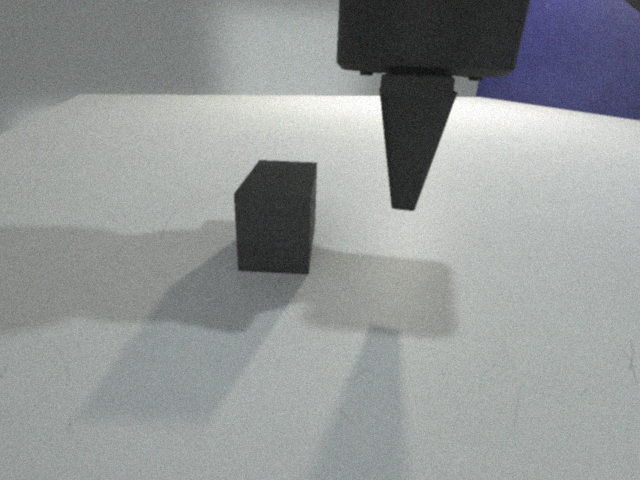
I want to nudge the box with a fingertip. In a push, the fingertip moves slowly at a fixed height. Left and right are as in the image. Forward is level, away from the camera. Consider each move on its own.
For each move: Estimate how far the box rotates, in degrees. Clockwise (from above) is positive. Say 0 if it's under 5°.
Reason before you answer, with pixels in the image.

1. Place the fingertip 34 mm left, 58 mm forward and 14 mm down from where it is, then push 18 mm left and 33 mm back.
Center of mass: (281, 211)
Path: (327, 193) to (295, 211)
The line of the push goes through the center of mass.
That leaves almost no lever to turn it.
Answer: 0

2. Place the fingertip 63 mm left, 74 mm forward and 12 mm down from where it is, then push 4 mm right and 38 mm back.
Center of mass: (281, 211)
Path: (280, 181) to (281, 201)
The line of the push goes through the center of mass.
That leaves almost no lever to turn it.
Answer: 0

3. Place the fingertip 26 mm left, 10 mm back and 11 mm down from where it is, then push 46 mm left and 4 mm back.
Center of mass: (281, 211)
Path: (347, 236) to (242, 236)
Looking along the push, its line passes 27 mm left of the center of mass.
Pushing on the left turns it clockwise.
Answer: 53
